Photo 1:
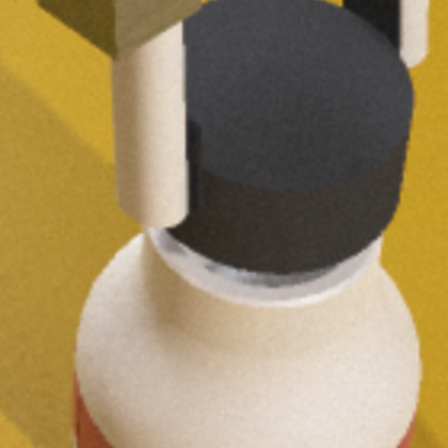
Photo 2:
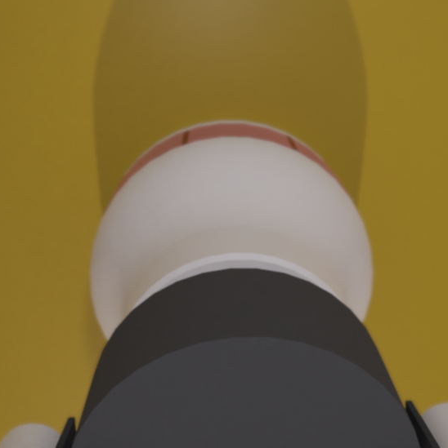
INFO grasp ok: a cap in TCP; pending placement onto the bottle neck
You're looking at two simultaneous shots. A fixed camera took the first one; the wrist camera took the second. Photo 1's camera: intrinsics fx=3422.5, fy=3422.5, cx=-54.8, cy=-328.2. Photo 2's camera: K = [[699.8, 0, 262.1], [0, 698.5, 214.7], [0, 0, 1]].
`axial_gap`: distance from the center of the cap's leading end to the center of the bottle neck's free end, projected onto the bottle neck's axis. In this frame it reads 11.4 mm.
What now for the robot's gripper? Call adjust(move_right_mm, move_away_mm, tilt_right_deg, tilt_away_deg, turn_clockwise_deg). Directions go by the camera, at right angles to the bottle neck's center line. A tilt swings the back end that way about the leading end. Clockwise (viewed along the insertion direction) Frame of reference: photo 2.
adjust(0.2, 0.0, 0, 0, 0)
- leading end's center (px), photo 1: (268, 172)
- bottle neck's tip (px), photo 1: (264, 211)
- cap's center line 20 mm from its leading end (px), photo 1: (276, 101)
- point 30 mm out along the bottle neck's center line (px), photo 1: (276, 106)
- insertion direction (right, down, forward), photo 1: [-0.02, 0.77, 0.64]
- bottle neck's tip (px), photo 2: (239, 369)
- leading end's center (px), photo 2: (240, 403)
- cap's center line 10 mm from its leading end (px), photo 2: (242, 437)
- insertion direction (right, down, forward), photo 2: [-0.07, -0.31, 0.95]
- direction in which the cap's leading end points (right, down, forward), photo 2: [-0.07, -0.31, 0.95]
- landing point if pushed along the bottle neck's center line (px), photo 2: (238, 369)
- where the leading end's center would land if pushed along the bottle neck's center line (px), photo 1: (263, 211)
